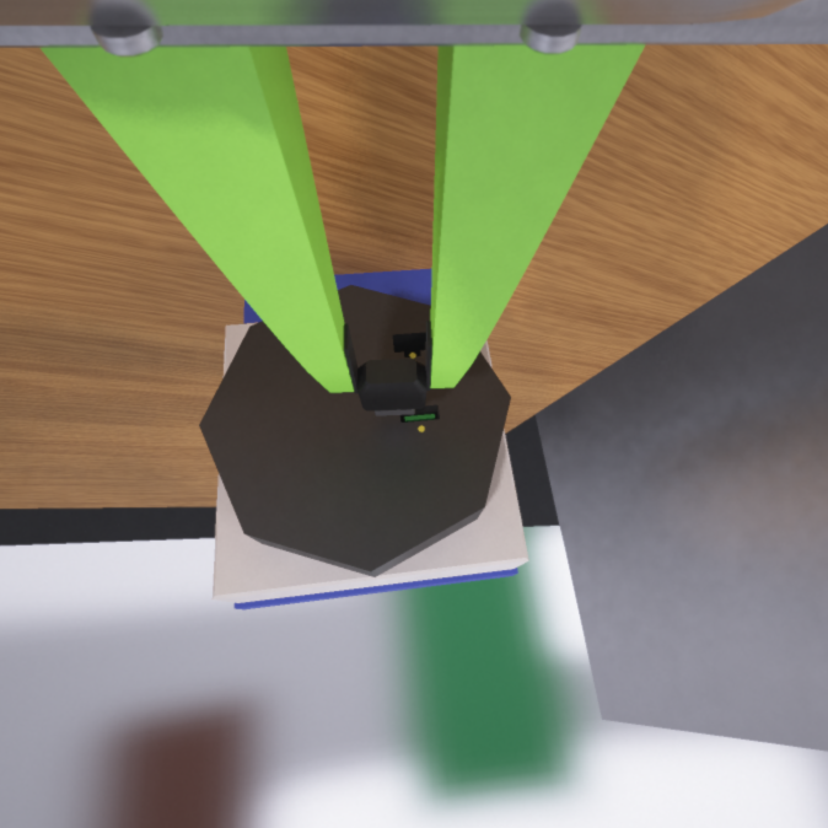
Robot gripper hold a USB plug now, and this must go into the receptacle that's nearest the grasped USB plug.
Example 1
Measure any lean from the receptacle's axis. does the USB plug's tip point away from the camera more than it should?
yes

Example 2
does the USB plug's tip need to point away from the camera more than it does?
no

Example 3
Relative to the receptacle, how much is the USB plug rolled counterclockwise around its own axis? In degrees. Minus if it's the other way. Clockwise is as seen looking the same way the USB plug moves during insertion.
-3

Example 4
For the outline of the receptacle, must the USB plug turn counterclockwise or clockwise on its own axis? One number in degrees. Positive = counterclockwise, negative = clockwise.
3

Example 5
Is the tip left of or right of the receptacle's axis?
Left

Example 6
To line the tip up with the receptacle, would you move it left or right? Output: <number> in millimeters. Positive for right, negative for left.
7.8

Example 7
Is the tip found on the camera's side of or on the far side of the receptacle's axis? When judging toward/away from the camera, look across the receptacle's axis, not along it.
Camera's side

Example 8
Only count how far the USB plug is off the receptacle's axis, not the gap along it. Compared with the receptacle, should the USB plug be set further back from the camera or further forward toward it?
Further back
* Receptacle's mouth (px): (419, 413)
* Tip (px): (394, 408)
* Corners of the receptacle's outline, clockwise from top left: (399, 408), (438, 404), (440, 419), (400, 422)
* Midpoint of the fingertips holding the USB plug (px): (392, 380)
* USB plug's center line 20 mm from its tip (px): (392, 385)
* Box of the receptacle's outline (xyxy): [399, 404, 440, 422]
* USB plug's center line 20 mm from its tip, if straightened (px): (393, 378)
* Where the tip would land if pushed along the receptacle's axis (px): (395, 417)
